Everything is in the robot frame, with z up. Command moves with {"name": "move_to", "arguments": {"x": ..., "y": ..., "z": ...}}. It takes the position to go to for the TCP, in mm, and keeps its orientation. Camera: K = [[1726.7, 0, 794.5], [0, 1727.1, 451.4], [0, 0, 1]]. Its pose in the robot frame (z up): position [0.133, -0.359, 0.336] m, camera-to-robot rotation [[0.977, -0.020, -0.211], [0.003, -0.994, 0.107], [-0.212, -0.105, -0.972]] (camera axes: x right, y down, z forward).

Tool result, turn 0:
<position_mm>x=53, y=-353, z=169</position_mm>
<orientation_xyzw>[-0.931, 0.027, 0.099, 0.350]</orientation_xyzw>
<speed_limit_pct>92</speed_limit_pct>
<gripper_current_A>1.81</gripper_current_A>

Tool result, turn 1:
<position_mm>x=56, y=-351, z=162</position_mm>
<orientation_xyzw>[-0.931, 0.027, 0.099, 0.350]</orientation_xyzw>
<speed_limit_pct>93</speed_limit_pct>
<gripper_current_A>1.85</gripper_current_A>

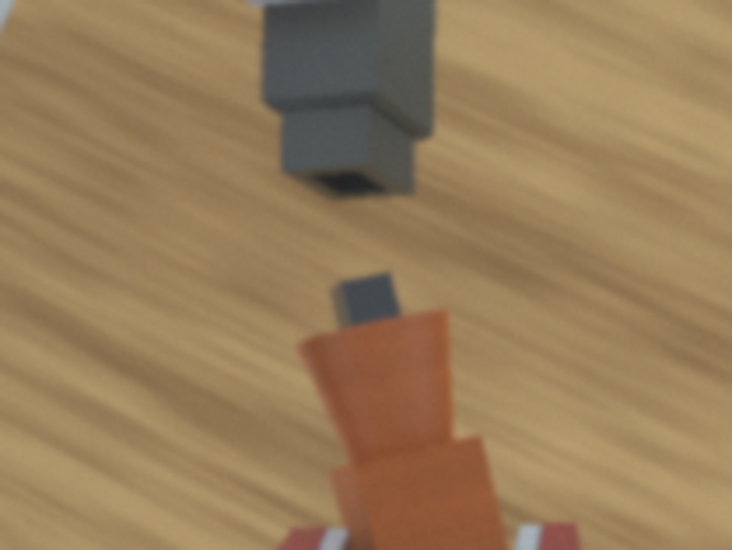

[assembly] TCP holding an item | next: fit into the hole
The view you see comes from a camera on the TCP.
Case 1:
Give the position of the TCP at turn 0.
x=53, y=-353, z=169
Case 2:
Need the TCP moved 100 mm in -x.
{"name": "move_to", "arguments": {"x": -44, "y": -351, "z": 162}}
